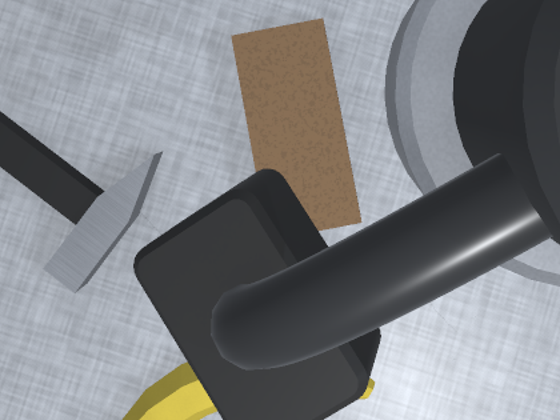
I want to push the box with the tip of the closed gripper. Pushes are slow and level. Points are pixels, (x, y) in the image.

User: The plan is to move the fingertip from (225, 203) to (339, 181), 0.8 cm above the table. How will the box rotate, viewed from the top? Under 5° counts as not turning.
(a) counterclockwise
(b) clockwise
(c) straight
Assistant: a
